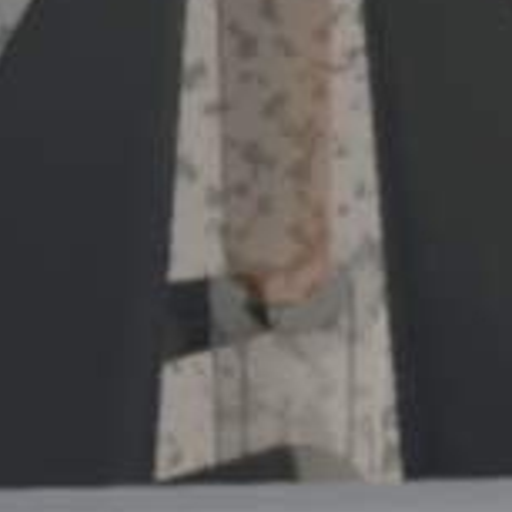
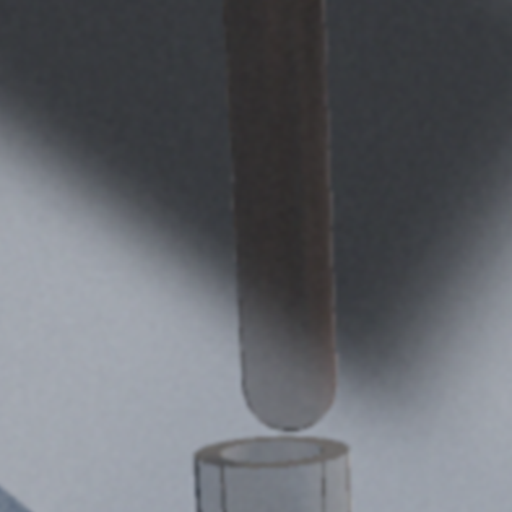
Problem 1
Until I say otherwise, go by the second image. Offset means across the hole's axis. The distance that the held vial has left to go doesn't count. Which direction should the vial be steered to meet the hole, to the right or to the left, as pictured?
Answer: It should be steered to the left.

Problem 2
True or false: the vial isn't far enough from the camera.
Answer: True

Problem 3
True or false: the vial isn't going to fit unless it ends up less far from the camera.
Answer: False
